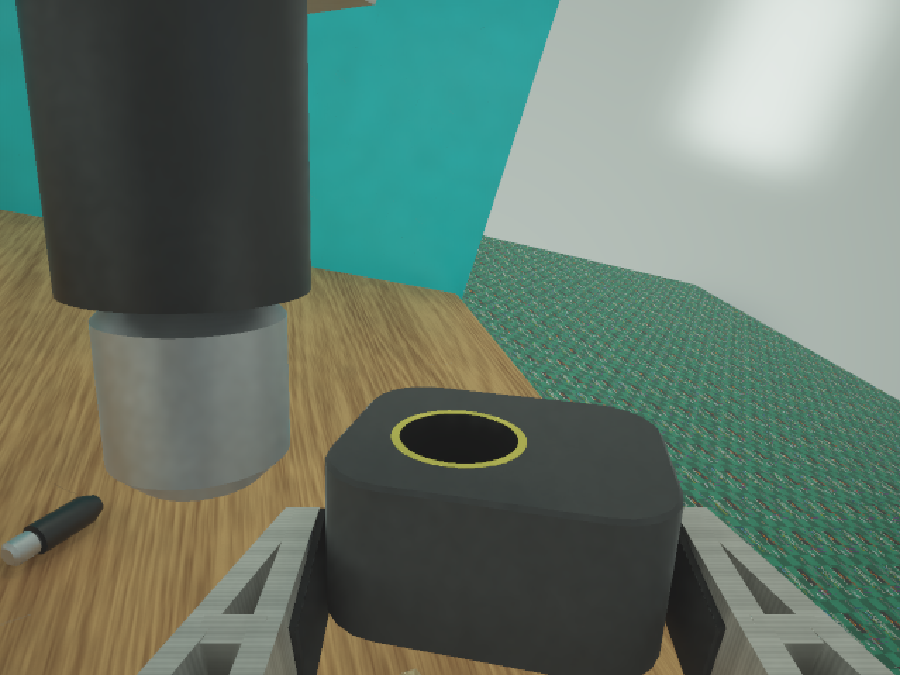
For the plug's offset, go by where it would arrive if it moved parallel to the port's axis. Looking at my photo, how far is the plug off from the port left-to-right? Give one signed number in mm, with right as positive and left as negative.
-22.9 mm
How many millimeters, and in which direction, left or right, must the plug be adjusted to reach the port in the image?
22.9 mm, right
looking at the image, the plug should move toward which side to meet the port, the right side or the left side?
the right side
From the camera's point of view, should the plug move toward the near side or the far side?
Toward the far side.
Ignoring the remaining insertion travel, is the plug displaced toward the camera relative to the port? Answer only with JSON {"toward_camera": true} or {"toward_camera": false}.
{"toward_camera": true}
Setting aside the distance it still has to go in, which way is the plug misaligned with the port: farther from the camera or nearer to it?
Nearer
